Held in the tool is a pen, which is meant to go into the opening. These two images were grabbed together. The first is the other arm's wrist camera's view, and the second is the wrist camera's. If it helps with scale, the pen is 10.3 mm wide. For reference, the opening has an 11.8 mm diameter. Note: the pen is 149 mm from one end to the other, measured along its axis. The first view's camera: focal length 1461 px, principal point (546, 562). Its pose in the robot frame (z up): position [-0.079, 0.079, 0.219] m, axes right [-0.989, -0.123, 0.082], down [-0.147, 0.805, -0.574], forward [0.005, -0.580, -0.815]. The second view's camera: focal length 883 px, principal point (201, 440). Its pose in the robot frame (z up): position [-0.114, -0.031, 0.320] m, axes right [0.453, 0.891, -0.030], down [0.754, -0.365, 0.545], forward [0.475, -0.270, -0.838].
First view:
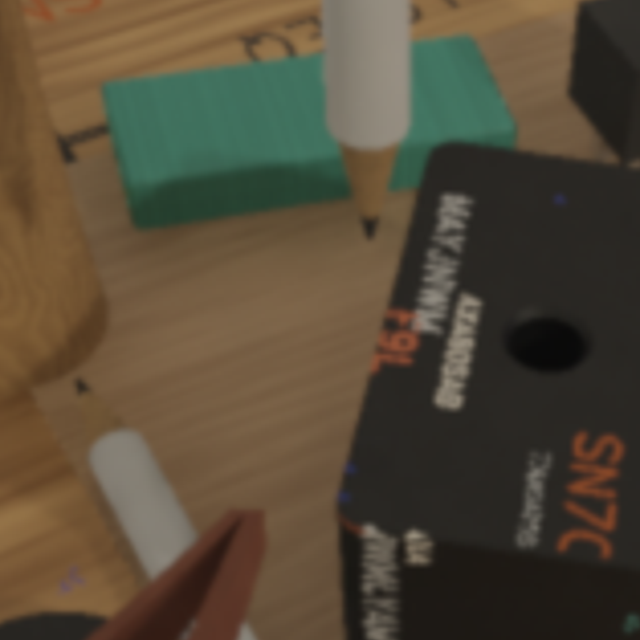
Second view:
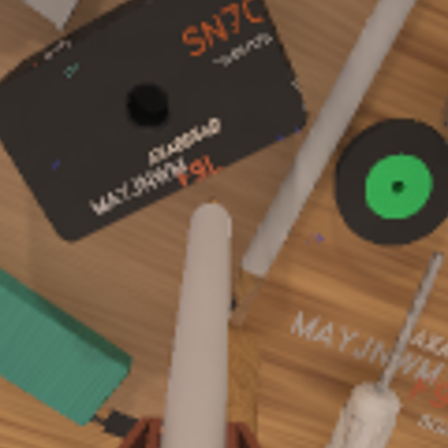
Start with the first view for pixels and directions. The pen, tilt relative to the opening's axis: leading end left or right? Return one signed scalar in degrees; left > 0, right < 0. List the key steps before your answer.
Leading end at (369, 237)
30 mm back along its center line: (366, 48)
If it were straight, that would be at (365, 49)
The difference has a component of 1.0 px right
At about 8.36 px/mm, that's 1.0 / 8.36 = 0.1 mm
Its rear end leans asin(0.1 / 30) = 0° that way
Final answer: 0
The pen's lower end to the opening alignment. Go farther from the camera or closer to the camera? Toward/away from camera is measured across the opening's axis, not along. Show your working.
The first view: leading end at (369, 237), opening at (547, 339)
The second view: leading end at (212, 199), opening at (147, 108)
Let g be the gap along the axis, d the offset away from the first view's camera, and s the offset to the right in the first view
s ≈ -26.4 mm
In the first view it looks 10.9 mm out along the axis: 0.7 g + 0.72 d + 0.06 s = 10.9
In the second view it looks 15.5 mm out along the axis: 0.23 g + 0.81 d - 0.55 s = 15.5
Solving: g = 23.4 mm, d = -5.4 mm
Final answer: Farther
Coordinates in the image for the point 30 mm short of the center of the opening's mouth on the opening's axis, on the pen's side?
(565, 186)
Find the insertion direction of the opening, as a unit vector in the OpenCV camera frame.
[-0.08, 0.57, 0.81]
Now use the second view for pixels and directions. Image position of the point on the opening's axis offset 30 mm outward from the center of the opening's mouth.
(138, 134)
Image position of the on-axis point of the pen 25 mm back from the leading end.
(210, 230)
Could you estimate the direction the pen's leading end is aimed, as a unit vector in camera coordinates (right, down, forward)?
[0.04, -0.54, 0.84]
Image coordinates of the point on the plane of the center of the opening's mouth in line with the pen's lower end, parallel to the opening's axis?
(214, 174)
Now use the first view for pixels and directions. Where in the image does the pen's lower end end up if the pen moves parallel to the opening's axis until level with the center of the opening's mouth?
(372, 354)
